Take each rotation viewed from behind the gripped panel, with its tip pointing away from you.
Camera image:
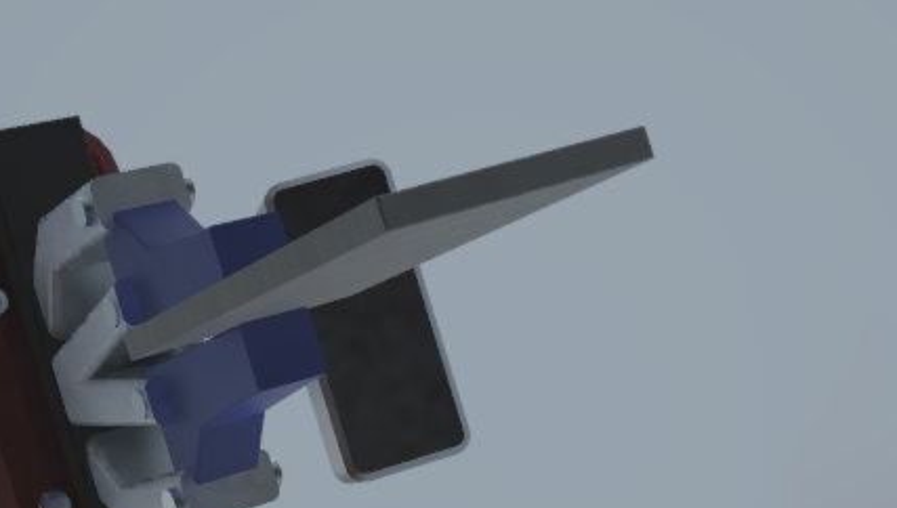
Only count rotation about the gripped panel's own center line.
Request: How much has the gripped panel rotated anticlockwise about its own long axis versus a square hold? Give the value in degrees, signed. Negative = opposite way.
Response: -2
